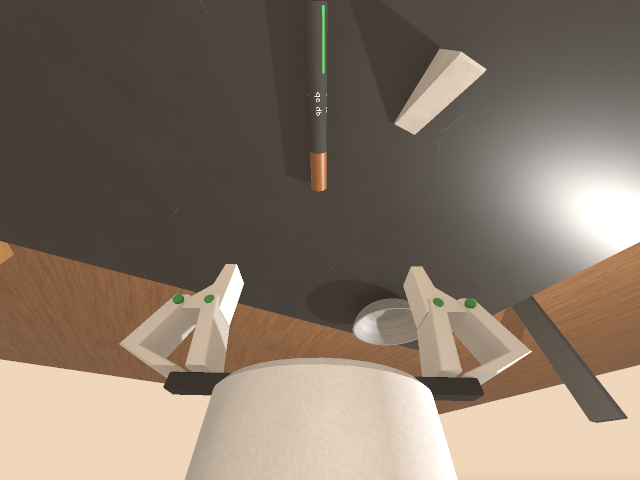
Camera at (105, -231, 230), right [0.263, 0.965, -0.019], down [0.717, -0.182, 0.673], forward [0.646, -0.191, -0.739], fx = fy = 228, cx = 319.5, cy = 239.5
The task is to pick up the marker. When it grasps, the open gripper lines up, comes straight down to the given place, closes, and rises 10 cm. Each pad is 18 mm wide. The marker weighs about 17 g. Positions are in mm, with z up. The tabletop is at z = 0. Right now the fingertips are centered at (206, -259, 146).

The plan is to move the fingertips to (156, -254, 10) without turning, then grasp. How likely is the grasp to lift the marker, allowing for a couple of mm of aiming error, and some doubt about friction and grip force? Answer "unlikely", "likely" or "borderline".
borderline

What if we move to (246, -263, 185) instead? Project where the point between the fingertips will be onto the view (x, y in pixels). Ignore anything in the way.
(333, 373)

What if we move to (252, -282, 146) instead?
(307, 318)

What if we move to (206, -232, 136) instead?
(367, 255)

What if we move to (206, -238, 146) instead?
(359, 269)
